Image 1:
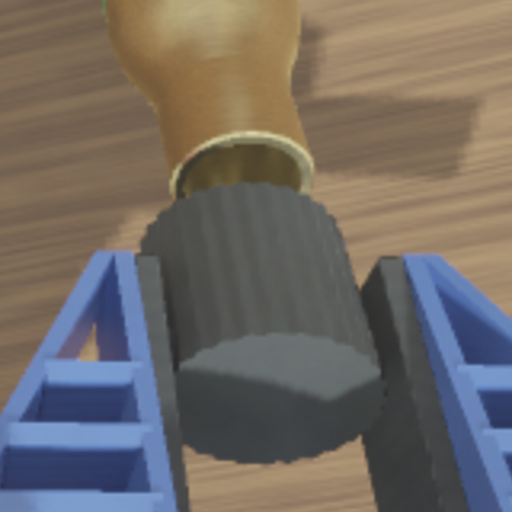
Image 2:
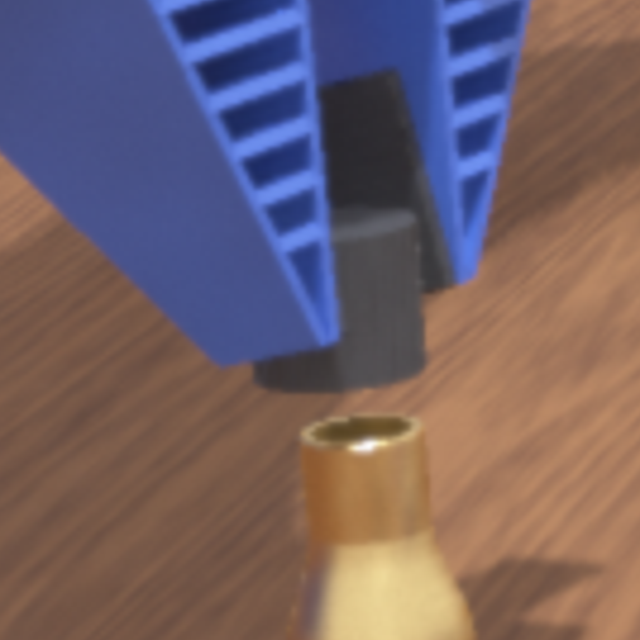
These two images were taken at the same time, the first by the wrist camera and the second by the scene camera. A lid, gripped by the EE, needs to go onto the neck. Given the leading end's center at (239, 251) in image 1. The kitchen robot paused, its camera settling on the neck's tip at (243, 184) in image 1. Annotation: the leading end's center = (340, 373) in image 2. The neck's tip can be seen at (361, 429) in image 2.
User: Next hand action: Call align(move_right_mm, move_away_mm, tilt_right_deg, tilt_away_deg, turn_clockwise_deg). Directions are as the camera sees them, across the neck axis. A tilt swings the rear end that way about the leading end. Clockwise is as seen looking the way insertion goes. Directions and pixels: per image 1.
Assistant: align(1.9, -2.5, 1, 0, 0)

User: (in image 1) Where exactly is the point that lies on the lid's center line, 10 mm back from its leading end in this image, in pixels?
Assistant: (257, 339)

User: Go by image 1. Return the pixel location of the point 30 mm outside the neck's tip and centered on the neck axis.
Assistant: (313, 466)

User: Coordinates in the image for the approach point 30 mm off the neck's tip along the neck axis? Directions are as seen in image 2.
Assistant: (337, 157)

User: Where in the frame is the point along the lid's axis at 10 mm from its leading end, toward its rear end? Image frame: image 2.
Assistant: (333, 283)

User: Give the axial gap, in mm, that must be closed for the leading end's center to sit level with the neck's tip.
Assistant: 5.9 mm

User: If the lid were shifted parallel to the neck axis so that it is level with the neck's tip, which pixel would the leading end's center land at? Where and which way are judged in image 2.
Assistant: (344, 425)

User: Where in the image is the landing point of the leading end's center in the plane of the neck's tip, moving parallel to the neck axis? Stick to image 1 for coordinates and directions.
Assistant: (228, 204)

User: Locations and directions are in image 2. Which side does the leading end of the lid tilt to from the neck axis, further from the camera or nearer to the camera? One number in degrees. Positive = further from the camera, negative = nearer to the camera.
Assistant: -0.9
